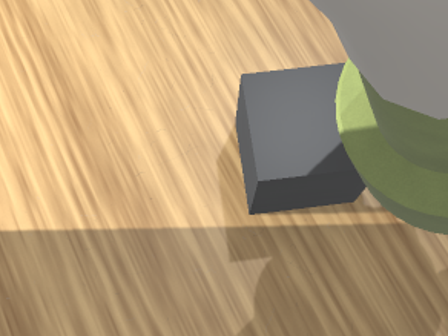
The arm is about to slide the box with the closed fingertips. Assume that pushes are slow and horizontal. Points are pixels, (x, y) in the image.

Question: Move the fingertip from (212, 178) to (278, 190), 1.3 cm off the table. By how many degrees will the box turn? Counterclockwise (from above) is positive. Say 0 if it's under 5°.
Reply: 17
